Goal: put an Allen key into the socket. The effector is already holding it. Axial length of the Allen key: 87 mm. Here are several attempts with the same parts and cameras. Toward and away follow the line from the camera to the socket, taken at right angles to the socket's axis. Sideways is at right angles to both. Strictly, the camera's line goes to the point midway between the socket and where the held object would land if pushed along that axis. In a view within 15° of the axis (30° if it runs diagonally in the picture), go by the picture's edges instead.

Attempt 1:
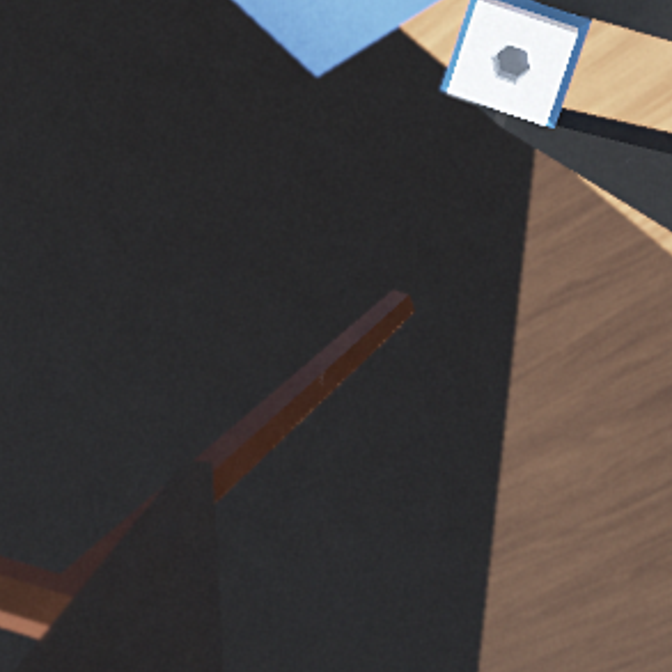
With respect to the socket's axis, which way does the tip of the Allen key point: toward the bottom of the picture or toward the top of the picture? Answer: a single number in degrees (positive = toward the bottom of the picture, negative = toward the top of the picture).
3
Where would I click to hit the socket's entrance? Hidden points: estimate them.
(511, 63)
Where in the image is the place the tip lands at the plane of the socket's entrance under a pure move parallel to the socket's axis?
(421, 257)
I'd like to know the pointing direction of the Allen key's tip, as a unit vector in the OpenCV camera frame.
[0.19, -0.16, 0.97]

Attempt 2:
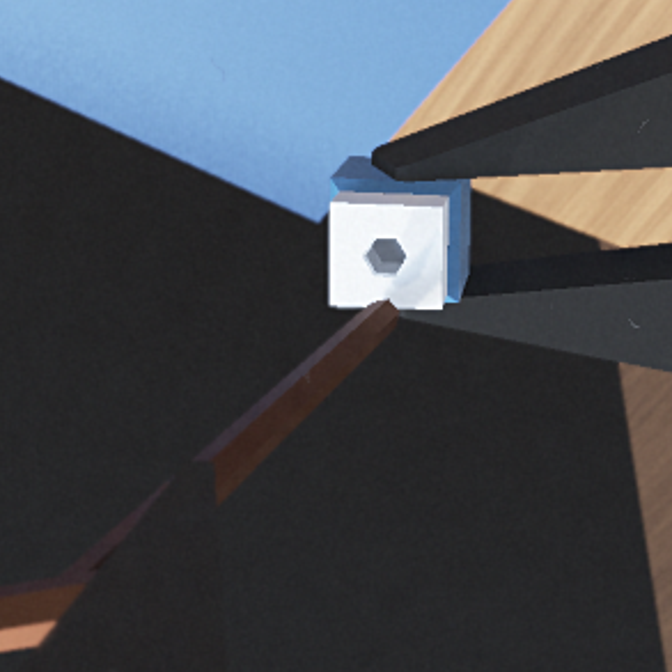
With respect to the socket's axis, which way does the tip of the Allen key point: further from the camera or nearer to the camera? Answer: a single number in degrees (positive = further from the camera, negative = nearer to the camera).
0
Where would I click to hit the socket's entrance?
(386, 256)
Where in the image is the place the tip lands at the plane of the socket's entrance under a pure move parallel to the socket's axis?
(386, 309)
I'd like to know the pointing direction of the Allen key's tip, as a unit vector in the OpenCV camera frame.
[0.15, -0.14, 0.98]

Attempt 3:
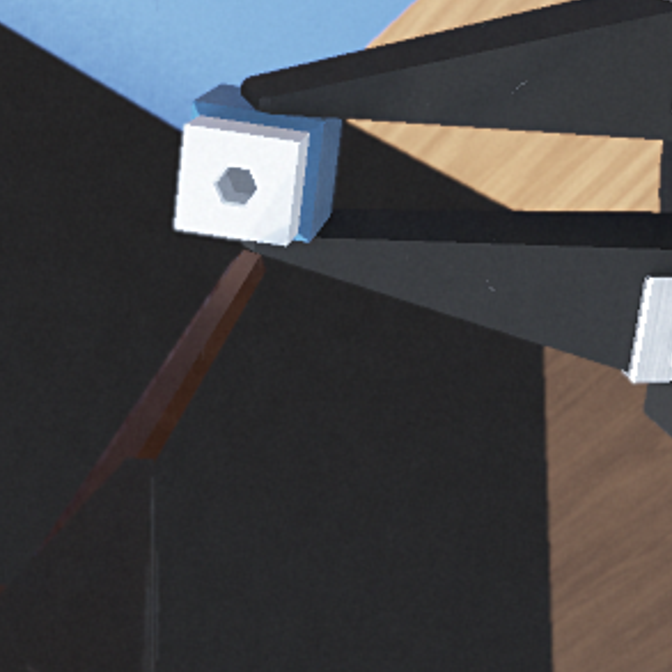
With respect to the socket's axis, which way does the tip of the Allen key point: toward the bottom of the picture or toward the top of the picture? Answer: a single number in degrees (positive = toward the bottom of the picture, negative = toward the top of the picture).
-1
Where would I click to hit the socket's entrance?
(236, 185)
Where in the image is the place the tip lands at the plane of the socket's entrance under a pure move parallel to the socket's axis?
(249, 264)
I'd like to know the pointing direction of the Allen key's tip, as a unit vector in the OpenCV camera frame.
[-0.01, -0.24, 0.97]

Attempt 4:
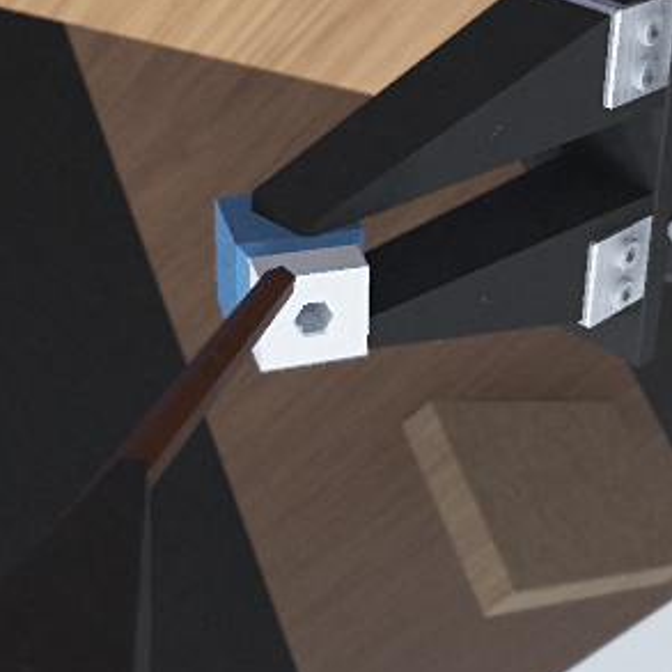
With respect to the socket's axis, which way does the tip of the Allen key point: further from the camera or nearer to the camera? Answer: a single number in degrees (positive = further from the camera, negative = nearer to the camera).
23
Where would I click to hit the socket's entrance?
(315, 318)
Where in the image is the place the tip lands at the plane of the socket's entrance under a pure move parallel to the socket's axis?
(277, 275)
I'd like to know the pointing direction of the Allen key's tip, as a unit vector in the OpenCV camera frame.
[0.04, -0.20, 0.98]

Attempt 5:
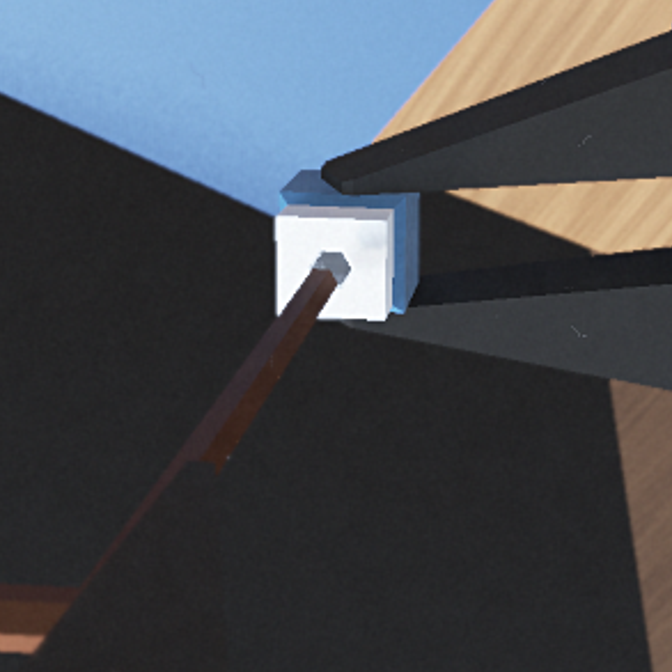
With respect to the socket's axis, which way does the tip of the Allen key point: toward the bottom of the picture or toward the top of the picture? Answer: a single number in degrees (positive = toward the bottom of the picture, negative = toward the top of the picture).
0
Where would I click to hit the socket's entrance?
(331, 268)
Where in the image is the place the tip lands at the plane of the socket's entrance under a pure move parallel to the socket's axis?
(331, 268)
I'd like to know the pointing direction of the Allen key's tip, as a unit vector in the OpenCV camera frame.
[0.04, -0.20, 0.98]

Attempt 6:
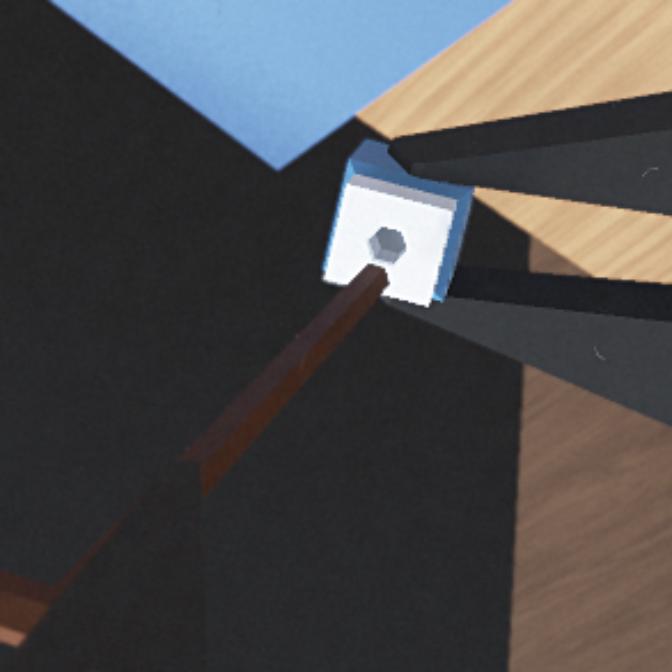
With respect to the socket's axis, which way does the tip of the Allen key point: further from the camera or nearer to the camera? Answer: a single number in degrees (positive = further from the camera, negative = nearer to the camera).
-4
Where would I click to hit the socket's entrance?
(387, 245)
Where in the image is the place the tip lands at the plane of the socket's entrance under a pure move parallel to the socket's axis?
(386, 257)
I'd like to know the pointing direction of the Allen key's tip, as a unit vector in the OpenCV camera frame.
[0.15, -0.21, 0.96]

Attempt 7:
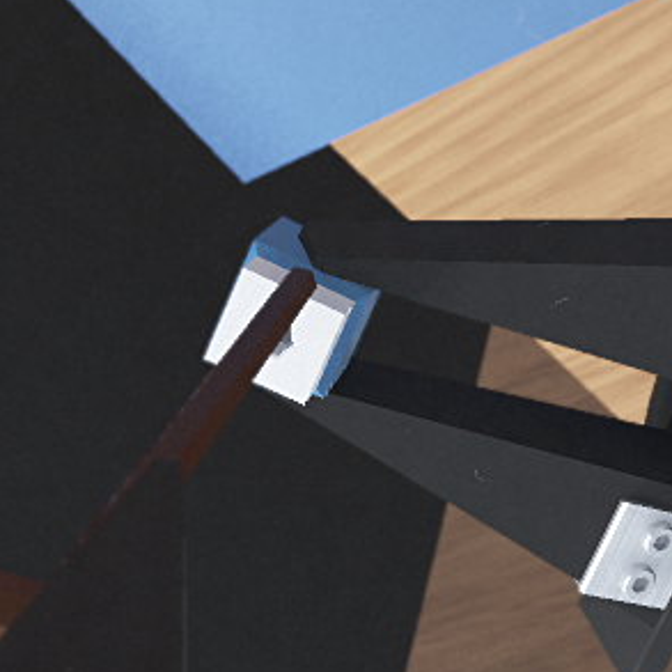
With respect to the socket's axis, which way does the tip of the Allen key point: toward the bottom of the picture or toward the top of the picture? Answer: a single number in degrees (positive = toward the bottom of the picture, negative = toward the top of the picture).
-2
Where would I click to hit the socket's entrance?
(274, 336)
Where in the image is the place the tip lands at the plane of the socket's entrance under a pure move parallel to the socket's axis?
(305, 277)
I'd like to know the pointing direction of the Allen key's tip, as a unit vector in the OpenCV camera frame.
[0.04, -0.20, 0.98]
